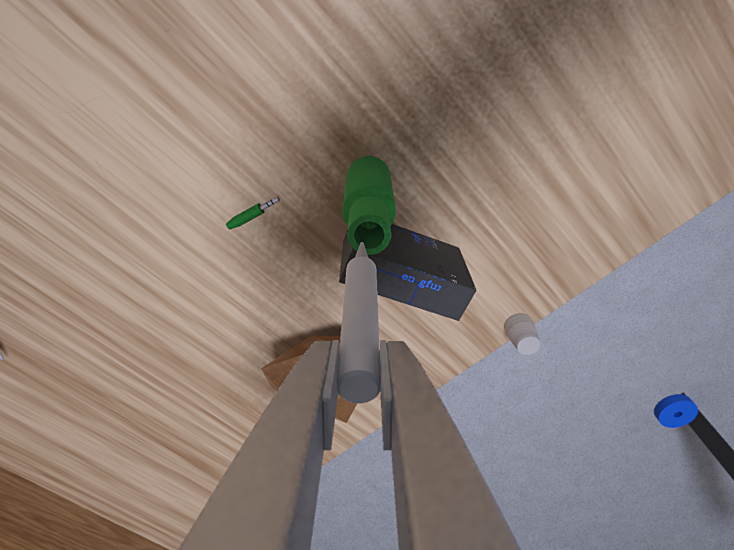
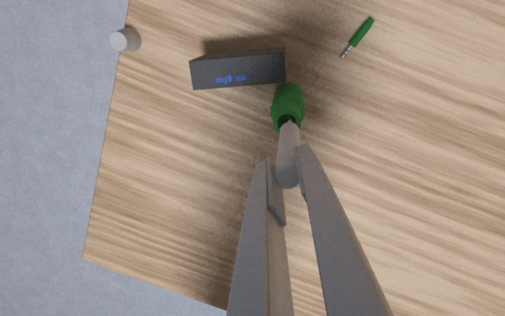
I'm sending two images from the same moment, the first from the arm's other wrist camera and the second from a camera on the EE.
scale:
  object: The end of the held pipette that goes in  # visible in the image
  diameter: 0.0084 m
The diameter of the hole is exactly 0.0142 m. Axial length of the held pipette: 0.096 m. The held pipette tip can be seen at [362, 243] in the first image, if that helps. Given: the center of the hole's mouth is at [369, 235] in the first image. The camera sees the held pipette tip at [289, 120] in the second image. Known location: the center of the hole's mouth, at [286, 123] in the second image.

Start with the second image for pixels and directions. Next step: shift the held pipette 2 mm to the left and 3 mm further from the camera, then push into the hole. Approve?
Yes. It's already straight, so go ahead.
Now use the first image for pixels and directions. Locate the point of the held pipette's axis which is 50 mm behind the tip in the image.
[360, 301]
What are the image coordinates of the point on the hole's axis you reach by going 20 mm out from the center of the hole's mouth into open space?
[369, 254]
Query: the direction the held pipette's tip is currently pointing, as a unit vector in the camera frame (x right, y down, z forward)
[0.00, -0.49, 0.87]
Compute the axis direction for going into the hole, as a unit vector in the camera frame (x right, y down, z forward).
[0.00, -0.49, 0.87]
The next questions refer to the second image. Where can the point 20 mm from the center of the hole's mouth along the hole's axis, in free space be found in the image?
[286, 131]
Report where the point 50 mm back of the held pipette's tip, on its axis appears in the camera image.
[289, 144]
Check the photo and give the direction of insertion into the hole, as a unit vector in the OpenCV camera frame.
[0.11, -0.38, 0.92]
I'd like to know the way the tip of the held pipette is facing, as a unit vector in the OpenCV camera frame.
[0.11, -0.38, 0.92]
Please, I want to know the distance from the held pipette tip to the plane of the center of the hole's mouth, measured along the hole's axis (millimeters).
5 mm
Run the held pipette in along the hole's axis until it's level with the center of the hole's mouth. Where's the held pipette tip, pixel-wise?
[289, 118]
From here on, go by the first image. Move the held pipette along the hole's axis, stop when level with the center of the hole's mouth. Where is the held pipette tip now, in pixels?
[362, 239]
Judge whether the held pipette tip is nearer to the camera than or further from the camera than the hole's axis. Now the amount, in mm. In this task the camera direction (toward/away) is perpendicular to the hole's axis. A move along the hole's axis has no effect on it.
Further, 2 mm
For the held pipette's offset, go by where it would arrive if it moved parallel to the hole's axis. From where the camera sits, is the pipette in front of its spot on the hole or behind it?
behind
